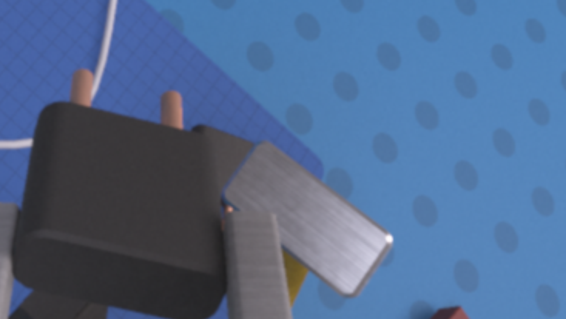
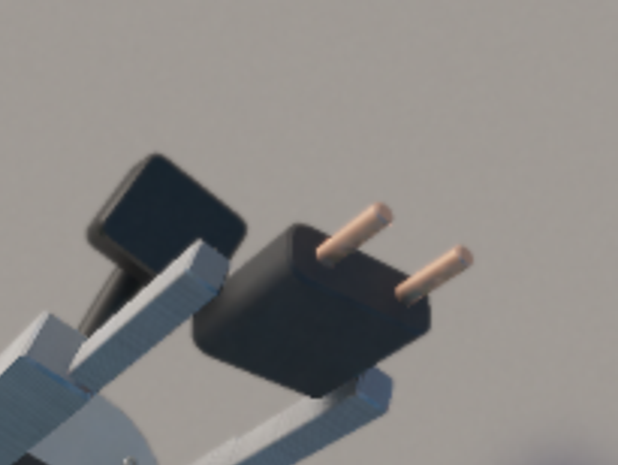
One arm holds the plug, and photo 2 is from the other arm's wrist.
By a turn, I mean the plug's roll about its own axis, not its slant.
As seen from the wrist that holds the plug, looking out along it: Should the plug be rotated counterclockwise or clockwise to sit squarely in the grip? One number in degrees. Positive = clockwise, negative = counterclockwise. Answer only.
-14
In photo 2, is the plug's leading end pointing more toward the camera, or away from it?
Toward
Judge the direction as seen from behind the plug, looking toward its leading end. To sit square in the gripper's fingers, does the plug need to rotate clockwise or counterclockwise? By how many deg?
14° counterclockwise
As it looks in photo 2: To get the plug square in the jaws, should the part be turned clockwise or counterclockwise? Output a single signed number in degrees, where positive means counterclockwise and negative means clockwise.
-14
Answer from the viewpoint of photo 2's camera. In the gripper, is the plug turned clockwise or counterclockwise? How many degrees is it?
14° counterclockwise
